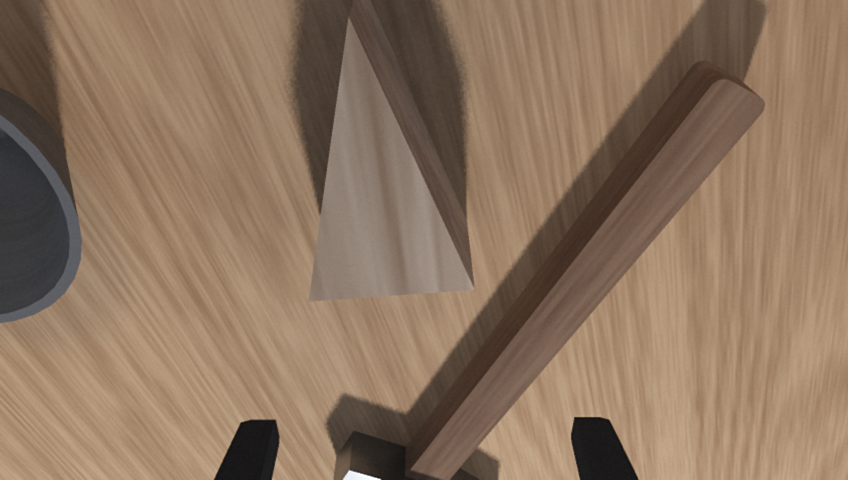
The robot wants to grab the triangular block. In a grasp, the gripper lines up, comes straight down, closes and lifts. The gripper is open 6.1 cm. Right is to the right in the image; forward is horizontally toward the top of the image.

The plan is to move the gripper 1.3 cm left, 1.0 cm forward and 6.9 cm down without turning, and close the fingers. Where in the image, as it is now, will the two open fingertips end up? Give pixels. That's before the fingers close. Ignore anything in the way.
(273, 211) and (485, 209)

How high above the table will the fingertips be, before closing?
3.9 cm

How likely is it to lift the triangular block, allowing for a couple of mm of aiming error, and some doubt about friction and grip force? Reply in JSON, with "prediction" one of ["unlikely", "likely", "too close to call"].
{"prediction": "too close to call"}
